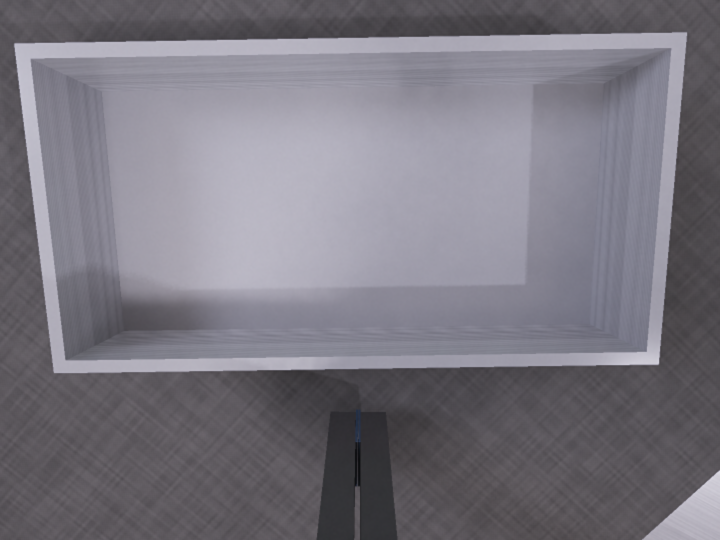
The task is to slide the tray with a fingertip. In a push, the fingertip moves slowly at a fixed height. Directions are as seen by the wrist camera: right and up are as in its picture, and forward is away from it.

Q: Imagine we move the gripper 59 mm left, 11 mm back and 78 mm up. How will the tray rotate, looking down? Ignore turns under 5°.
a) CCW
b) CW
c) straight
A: b

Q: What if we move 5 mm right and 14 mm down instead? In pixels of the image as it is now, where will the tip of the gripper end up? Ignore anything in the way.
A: (371, 468)
